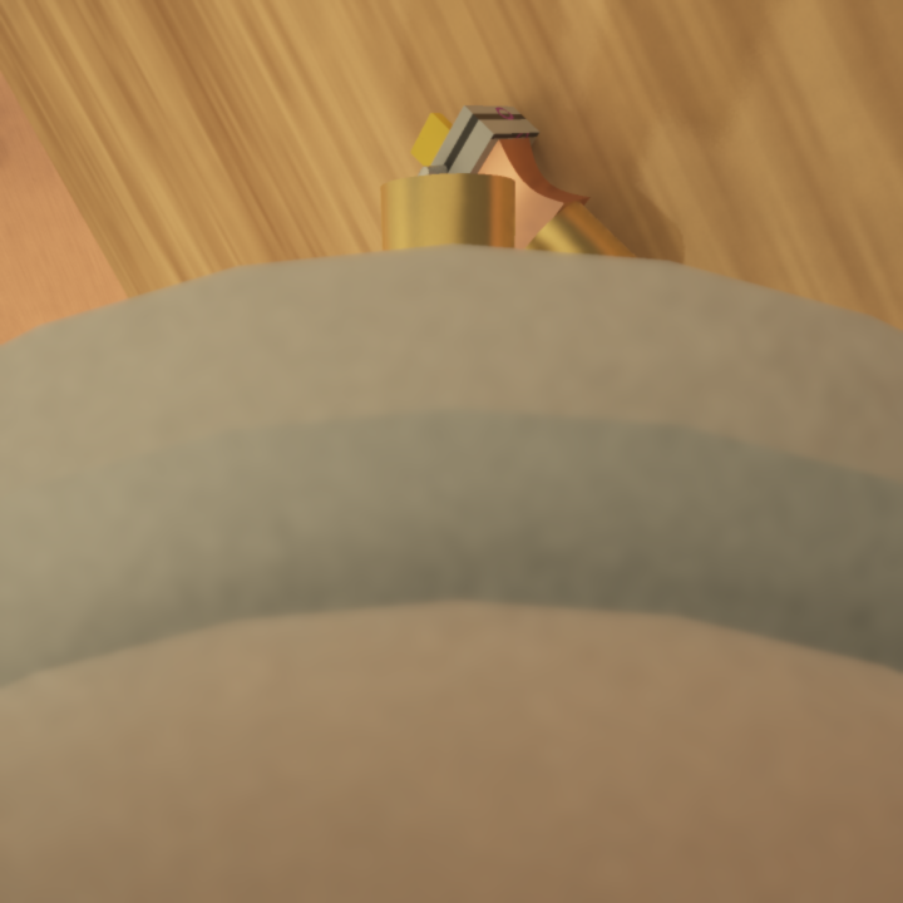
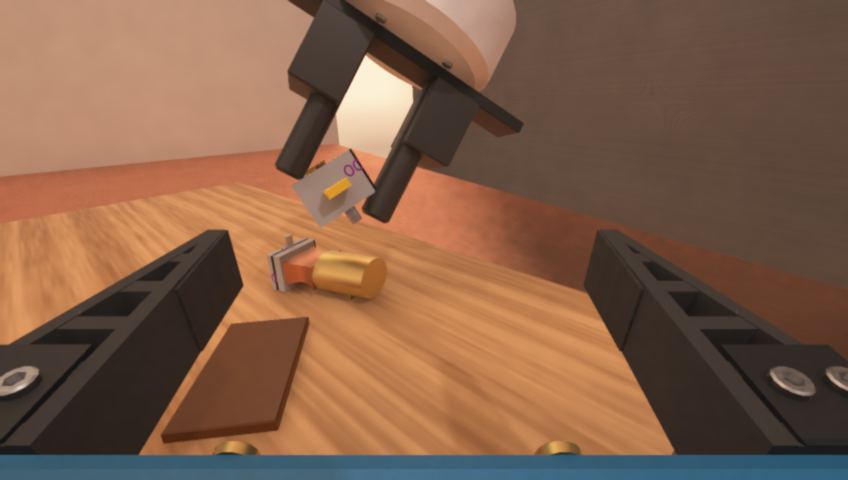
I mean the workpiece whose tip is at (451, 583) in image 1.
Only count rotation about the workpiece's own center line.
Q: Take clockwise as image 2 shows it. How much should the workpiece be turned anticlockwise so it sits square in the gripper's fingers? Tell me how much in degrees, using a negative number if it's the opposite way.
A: 30
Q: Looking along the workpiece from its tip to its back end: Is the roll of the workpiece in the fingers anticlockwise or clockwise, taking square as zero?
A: clockwise
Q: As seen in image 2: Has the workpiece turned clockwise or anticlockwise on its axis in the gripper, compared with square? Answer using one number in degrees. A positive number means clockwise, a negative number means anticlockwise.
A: 30
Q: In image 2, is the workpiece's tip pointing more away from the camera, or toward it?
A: toward
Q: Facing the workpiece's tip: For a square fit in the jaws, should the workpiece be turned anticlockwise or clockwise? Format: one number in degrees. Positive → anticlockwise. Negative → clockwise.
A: 30
